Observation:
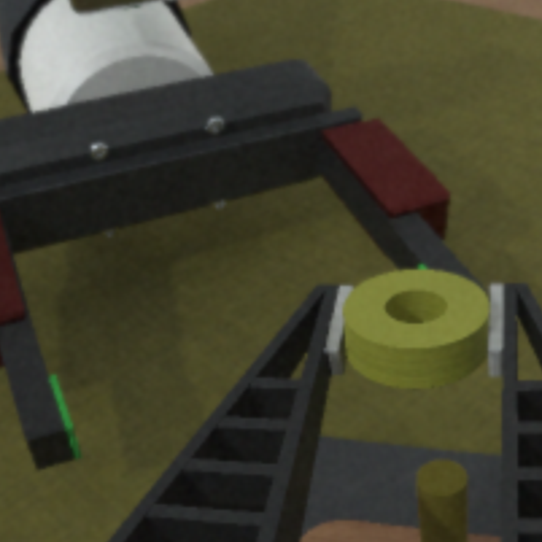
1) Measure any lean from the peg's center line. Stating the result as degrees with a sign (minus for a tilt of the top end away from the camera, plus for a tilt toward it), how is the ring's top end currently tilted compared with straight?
-3°

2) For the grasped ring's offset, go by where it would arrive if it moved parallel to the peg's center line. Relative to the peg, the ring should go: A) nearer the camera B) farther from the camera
A

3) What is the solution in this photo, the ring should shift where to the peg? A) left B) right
B

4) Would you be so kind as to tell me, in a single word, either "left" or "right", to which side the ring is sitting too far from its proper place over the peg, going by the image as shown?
left
